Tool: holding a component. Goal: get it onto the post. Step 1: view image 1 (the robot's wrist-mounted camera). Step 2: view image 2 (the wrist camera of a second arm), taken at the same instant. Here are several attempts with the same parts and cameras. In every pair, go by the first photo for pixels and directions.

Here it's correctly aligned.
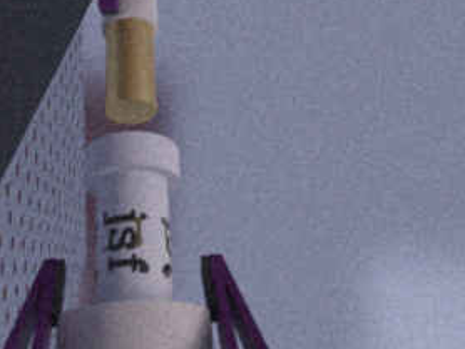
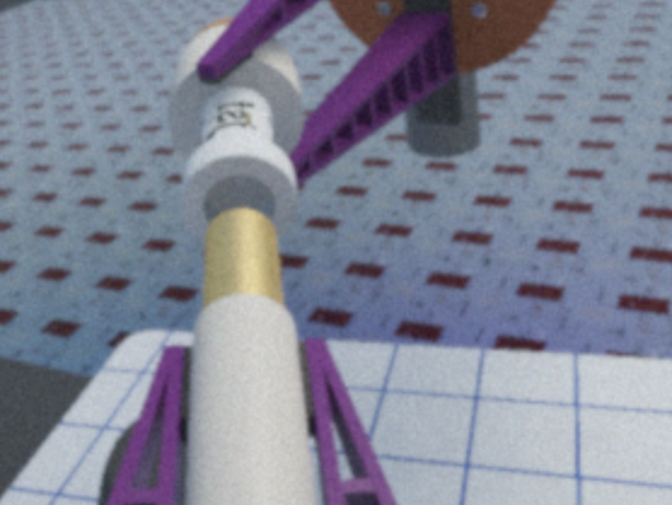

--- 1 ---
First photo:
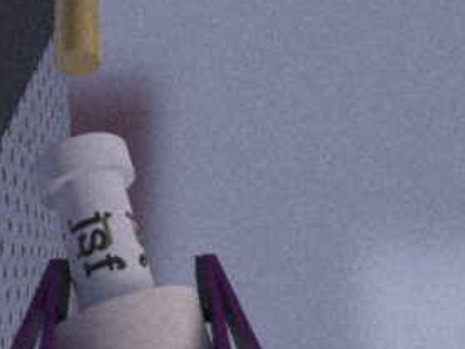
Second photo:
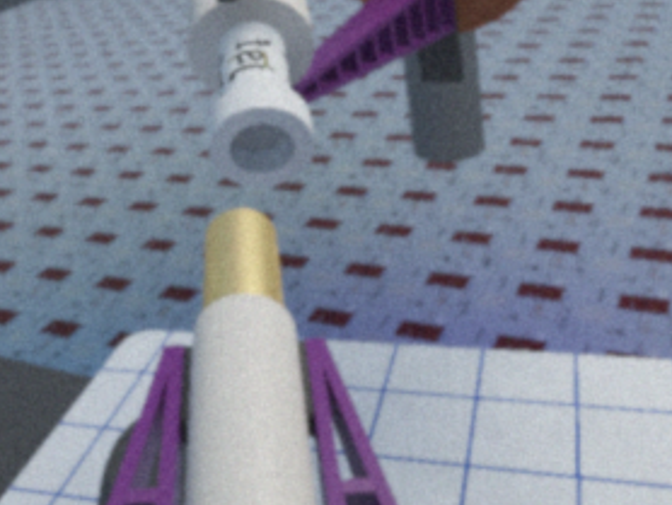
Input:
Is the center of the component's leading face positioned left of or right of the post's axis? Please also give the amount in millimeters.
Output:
Right, 0.2 mm
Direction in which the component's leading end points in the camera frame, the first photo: [-0.30, -0.79, 0.53]
